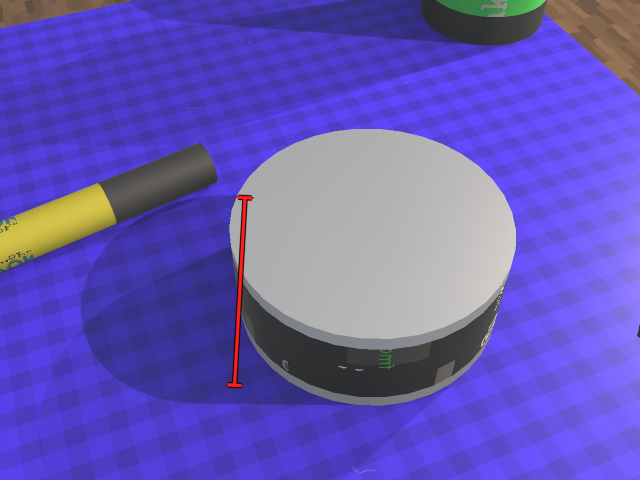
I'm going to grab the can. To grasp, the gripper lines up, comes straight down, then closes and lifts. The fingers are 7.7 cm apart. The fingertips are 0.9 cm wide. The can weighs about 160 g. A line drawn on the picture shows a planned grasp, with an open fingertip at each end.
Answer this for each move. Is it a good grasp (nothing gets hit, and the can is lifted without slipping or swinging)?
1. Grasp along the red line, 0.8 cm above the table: No
